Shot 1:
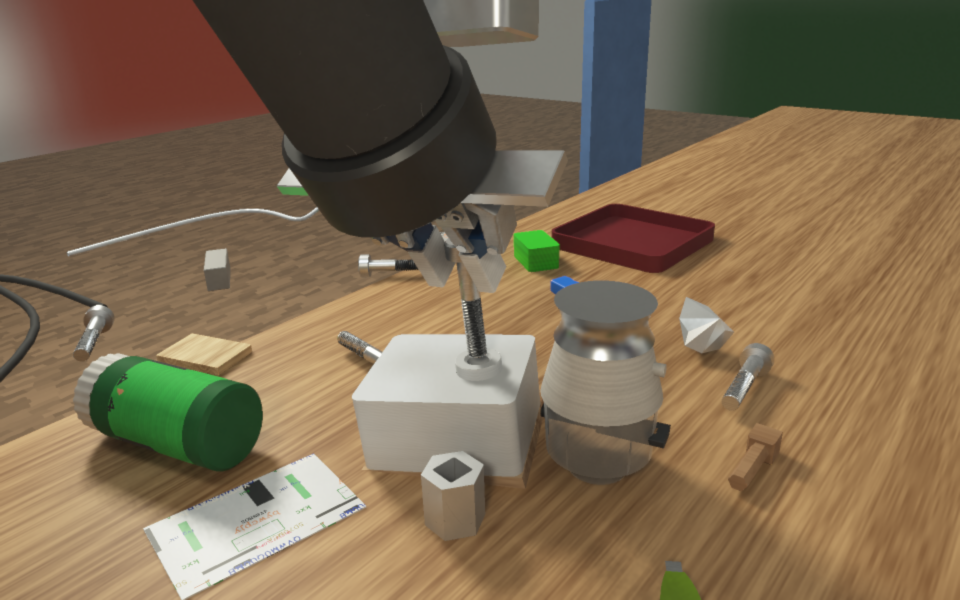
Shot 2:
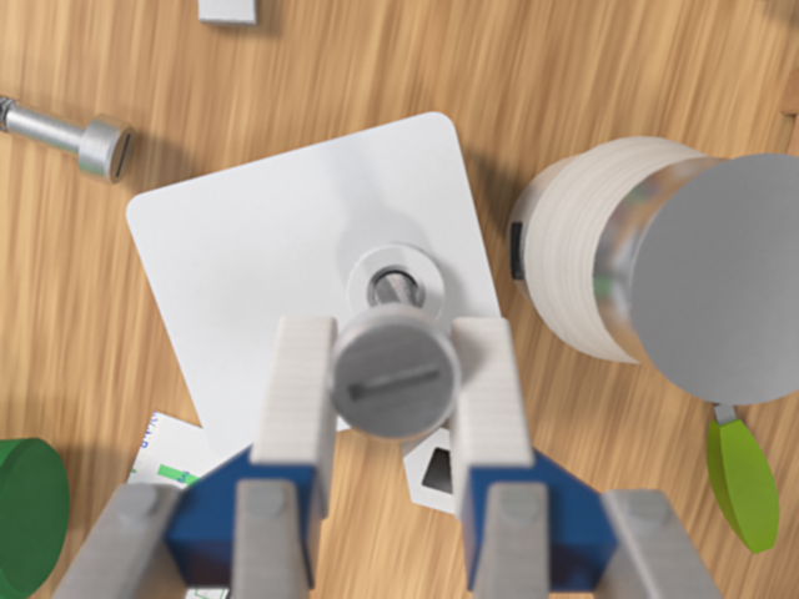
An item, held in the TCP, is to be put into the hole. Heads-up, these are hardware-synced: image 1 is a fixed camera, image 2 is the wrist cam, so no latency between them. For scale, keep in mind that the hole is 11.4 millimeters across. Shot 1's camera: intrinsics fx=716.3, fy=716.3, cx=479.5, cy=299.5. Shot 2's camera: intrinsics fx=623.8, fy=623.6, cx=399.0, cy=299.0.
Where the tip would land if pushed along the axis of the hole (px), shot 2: (395, 292)
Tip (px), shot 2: (395, 294)
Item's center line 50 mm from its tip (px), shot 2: (394, 358)
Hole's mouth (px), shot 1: (477, 358)

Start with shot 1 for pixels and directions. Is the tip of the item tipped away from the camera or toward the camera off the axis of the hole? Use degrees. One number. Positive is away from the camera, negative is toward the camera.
0
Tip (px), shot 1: (477, 353)
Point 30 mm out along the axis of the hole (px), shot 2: (395, 326)
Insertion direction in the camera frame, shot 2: [0.00, -0.21, 0.98]

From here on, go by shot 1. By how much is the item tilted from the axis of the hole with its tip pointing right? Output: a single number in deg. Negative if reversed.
0
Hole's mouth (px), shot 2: (396, 294)
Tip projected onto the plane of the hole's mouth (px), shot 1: (478, 357)
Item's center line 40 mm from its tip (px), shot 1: (468, 280)

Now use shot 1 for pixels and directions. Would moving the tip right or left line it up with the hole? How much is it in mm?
0 mm
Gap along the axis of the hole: 2 mm
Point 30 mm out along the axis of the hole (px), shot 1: (471, 303)

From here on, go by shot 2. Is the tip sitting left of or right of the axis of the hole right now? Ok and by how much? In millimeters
0 mm
